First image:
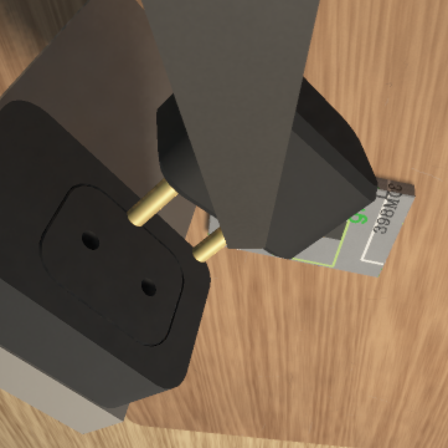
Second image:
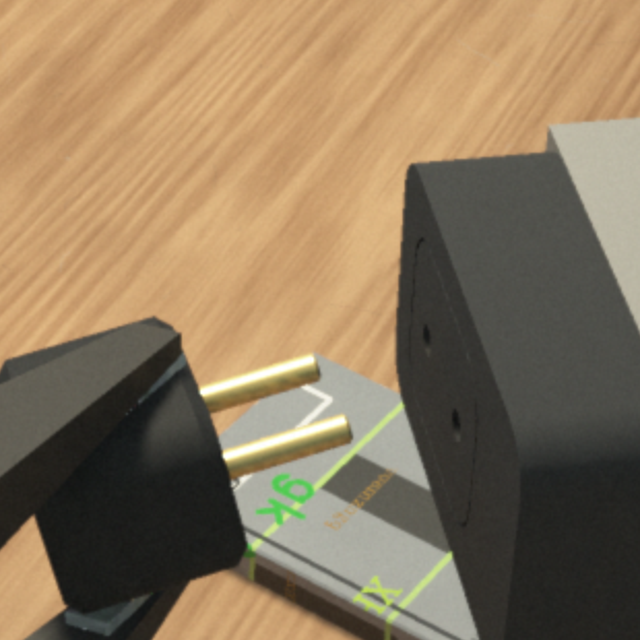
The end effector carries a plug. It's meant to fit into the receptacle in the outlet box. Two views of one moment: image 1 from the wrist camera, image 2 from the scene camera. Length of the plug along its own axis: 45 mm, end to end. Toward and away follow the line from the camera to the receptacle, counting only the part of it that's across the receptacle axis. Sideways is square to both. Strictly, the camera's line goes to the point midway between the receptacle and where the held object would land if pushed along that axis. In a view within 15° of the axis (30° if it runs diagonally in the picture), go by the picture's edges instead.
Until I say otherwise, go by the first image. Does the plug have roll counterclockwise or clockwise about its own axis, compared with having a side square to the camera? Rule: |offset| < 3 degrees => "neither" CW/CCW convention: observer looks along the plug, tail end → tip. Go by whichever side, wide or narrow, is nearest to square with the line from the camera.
counterclockwise
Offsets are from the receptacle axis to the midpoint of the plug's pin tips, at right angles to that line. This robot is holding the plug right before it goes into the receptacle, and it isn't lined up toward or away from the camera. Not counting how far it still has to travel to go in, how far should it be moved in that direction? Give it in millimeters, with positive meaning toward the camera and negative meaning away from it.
+0.9 mm
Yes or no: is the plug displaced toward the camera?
No
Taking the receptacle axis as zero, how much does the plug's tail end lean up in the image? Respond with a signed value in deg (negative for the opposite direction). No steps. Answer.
9
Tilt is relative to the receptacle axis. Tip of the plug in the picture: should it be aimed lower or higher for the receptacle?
higher
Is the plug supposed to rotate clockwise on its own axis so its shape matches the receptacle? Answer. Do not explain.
yes
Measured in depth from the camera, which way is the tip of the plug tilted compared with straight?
Toward the camera
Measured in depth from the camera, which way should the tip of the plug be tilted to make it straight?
Away from the camera
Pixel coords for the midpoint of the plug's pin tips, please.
[167, 238]
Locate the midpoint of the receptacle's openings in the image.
[120, 264]
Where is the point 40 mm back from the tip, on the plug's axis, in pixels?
[298, 128]
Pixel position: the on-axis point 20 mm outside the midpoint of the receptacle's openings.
[177, 233]
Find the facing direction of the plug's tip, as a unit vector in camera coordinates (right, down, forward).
[-0.74, 0.51, 0.45]
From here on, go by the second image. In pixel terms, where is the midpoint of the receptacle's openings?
[441, 382]
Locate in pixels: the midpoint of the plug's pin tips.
[333, 396]
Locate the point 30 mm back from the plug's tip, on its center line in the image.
[132, 457]
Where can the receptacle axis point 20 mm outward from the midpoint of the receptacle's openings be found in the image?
[306, 396]
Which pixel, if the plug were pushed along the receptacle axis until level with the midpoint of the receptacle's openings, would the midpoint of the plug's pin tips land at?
[440, 385]
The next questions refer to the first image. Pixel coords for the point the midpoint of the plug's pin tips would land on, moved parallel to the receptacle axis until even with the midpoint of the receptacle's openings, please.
[122, 262]
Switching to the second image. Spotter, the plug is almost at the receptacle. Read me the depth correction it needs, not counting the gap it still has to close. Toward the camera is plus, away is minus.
+0.8 mm
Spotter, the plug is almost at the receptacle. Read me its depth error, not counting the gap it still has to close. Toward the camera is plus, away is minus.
-0.8 mm
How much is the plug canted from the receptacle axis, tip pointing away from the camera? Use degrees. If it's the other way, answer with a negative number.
-3
